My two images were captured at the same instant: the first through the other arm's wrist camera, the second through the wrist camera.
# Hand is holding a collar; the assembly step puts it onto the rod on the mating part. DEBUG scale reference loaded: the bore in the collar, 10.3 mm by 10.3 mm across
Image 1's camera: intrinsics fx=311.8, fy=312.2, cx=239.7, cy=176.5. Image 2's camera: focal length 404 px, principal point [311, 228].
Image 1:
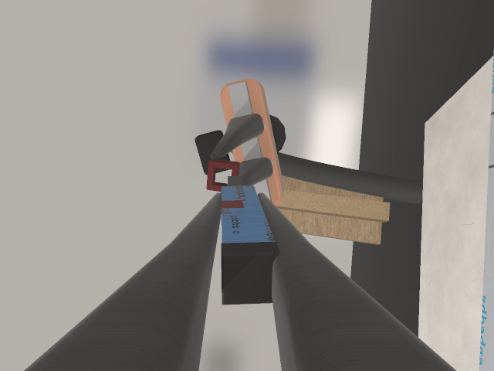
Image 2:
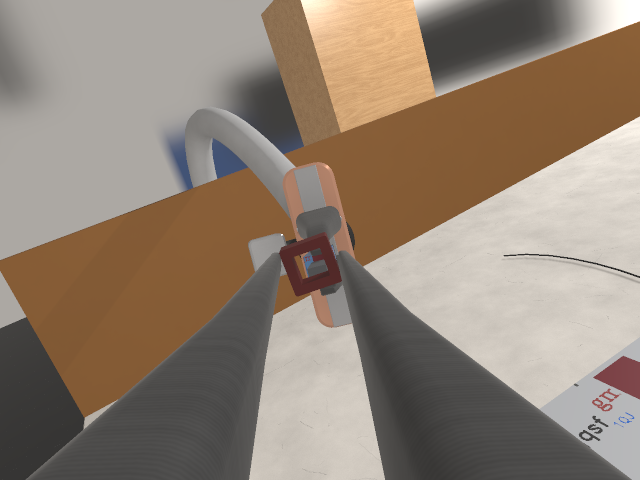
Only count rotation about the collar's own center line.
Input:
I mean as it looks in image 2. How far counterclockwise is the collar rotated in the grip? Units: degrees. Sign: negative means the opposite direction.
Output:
19

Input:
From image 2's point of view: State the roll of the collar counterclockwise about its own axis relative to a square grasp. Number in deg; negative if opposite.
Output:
19

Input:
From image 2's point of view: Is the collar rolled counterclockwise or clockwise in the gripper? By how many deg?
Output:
19° counterclockwise

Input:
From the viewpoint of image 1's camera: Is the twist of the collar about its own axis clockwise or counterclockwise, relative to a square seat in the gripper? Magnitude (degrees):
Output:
19° clockwise
